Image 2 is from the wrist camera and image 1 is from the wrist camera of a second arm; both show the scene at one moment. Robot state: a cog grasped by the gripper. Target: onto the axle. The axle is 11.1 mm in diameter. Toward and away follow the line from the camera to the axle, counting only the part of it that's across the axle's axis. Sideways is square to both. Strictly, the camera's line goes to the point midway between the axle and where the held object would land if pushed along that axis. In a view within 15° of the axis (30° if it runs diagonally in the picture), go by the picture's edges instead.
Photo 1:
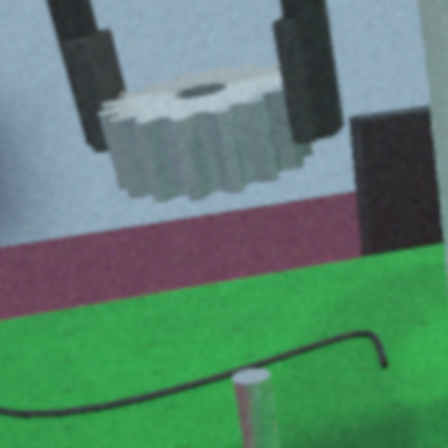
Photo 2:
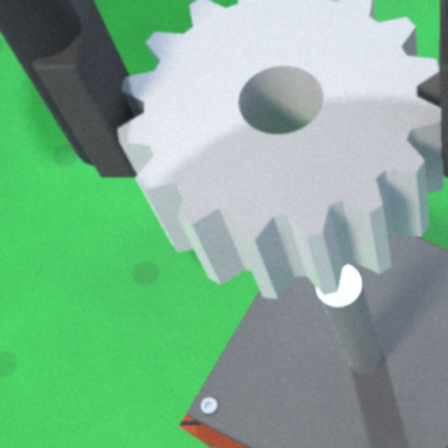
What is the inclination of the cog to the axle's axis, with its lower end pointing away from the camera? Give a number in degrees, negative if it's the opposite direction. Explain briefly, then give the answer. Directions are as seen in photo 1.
If it were straight, the cog would be seen about 81° from end-on
It's seen about 74° from end-on
Its rear end leans 81 - 74 = 7° nearer to the camera, so its lower end points further from the camera
Answer: 7
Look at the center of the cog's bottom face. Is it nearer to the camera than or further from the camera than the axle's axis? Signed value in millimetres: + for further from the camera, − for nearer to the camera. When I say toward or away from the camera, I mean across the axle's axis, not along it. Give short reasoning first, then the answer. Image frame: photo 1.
Photo 1: lower end at [216, 165], axle at [250, 376]
Photo 2: lower end at [300, 169], axle at [338, 284]
Let g be the gap along the axis, d the offset away from photo 1's camera, and s the offset to the right in photo 1
s ≈ -1.0 mm
In photo 1 it looks 57.2 mm out along the axis: 0.93 g + 0.37 d = 57.2
In photo 2 it looks 22.3 mm out along the axis: 0.35 g - 0.93 d - 0.12 s = 22.3
Solving: g = 61.7 mm, d = -0.6 mm
Answer: -0.6
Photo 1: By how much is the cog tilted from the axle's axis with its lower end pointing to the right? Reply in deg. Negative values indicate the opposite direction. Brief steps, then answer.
Lower end at [216, 165]
20 mm back along its center line: [200, 91]
If it were straight, that would be at [205, 89]
The difference has a component of 5.2 px to the left
At about 3.85 px/mm, that's 5.2 / 3.85 = 1.4 mm
Its rear end leans asin(1.4 / 20) = 4° that way, so its lower end points to the right
Answer: 4
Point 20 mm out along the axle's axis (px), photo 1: [241, 311]
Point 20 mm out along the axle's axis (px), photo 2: [327, 255]
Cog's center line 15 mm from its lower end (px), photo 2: [286, 118]
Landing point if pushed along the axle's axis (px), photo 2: [341, 280]
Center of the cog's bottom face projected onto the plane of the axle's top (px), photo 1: [247, 377]
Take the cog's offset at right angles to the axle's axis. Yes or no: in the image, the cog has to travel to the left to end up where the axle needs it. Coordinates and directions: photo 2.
Yes
